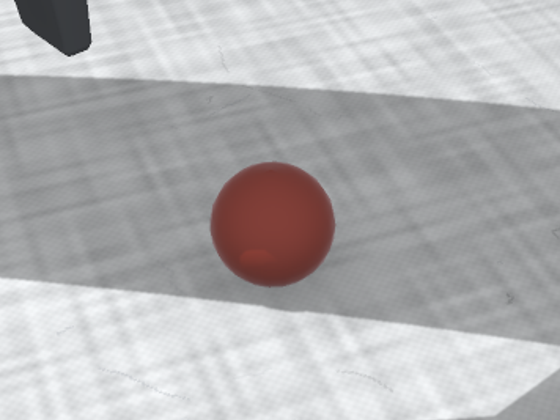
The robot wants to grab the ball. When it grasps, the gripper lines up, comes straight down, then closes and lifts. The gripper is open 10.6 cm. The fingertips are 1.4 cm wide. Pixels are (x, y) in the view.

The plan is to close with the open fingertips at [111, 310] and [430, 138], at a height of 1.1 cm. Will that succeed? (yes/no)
yes
